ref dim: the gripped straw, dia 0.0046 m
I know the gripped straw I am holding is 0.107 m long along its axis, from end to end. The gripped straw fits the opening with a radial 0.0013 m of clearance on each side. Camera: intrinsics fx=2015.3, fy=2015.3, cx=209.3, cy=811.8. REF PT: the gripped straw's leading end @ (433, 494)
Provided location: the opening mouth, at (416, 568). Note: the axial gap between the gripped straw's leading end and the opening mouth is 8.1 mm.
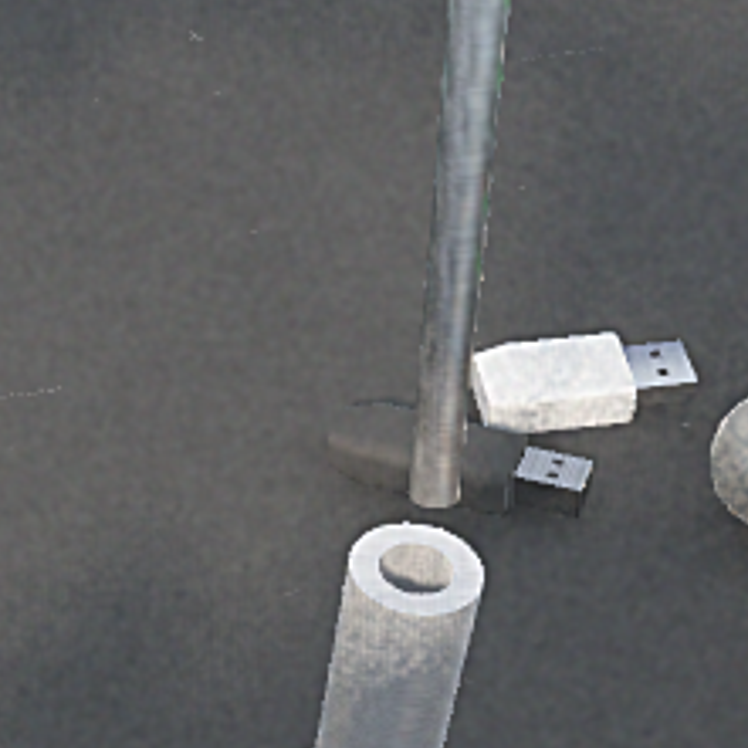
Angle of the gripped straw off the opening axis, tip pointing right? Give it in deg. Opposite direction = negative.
6
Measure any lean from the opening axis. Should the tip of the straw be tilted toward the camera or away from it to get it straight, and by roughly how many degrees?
Away from the camera, 5°
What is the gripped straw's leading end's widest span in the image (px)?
51
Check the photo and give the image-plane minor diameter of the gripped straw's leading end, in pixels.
28
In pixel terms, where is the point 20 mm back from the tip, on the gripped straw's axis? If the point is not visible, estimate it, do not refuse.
(452, 294)
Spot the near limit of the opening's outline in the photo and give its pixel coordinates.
(411, 593)
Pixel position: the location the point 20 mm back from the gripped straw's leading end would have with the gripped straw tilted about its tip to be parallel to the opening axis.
(473, 309)
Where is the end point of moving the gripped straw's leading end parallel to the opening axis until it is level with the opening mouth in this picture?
(419, 560)
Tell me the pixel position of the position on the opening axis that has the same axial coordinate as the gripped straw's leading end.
(430, 501)
